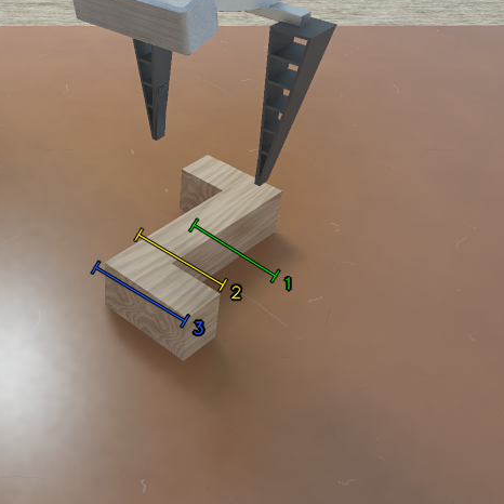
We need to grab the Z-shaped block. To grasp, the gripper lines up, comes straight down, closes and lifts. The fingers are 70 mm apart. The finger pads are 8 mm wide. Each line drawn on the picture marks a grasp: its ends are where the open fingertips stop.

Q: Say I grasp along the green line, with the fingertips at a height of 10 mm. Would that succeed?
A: Yes.
